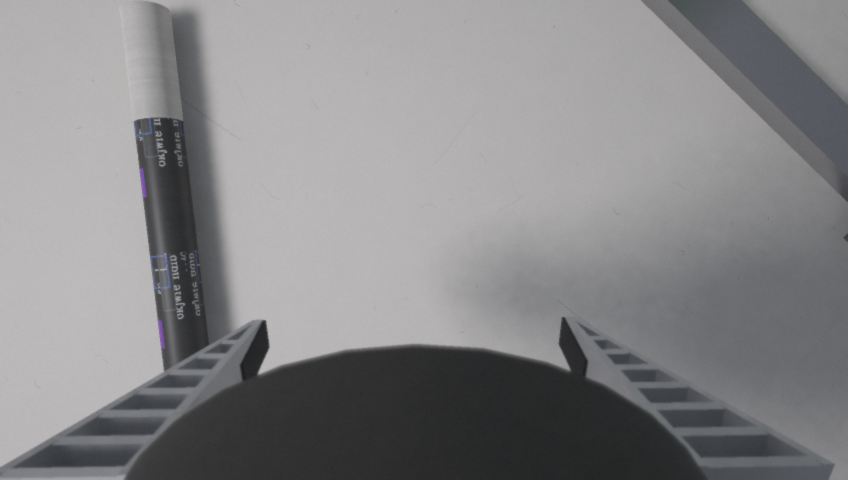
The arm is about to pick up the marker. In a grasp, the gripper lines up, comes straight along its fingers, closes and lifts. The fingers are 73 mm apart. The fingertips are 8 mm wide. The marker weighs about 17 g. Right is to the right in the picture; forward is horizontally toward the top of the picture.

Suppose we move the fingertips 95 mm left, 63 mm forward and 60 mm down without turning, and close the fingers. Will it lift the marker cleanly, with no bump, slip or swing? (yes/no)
yes

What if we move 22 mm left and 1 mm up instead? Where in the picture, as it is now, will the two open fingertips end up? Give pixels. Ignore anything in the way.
(176, 335) and (473, 332)

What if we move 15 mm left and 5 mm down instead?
(215, 329) and (496, 326)

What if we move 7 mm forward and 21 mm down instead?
(288, 294) and (539, 292)

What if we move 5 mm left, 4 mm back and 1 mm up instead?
(245, 350) and (540, 347)

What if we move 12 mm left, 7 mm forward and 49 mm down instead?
(274, 282) and (484, 280)

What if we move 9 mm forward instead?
(267, 298) and (560, 295)
